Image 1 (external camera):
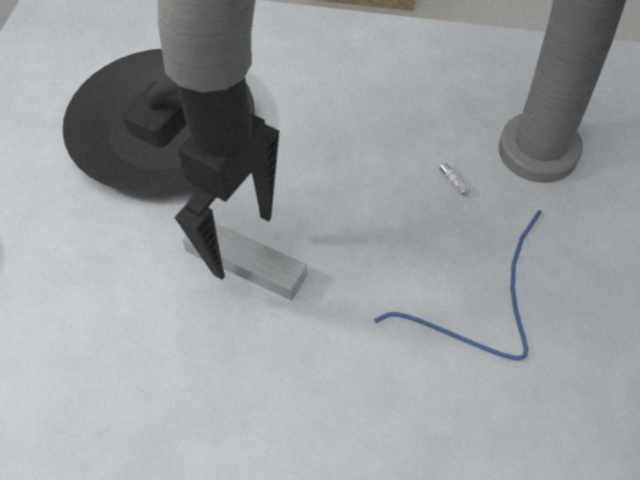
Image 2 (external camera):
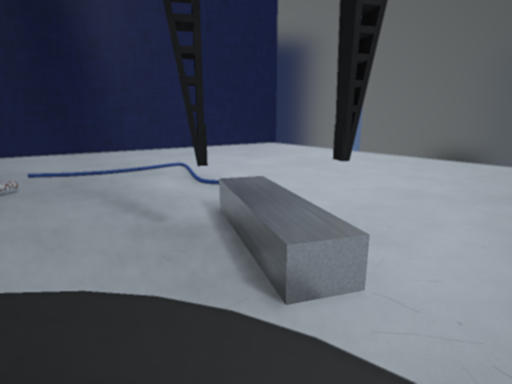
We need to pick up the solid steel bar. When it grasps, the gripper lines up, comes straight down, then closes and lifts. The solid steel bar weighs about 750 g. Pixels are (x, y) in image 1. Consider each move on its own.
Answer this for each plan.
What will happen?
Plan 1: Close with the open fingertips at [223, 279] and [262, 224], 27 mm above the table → The fingers miss it, and close on air.
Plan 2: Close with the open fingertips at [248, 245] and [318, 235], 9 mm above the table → A finger hits the solid steel bar on the way in.
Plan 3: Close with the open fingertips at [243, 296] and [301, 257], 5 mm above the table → It swings in the fingers, since they grip too far from its center of mass.
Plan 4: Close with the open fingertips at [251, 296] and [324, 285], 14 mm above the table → It slips out as the fingers close.
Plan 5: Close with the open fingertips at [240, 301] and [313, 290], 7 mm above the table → It slips out as the fingers close.
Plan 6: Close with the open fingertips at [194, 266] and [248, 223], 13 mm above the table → It swings in the fingers, since they grip too far from its center of mass.
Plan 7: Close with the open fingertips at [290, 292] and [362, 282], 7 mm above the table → A finger hits the solid steel bar on the way in.
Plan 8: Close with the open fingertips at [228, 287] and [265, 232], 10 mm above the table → It's held firmly, and lifts cleanly.
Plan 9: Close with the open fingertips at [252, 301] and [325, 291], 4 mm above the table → A finger catches its edge, and pushes it aside.
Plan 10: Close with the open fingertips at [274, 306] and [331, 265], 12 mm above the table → It slips out as the fingers close.
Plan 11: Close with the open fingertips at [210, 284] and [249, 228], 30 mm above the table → The fingers miss it, and close on air.
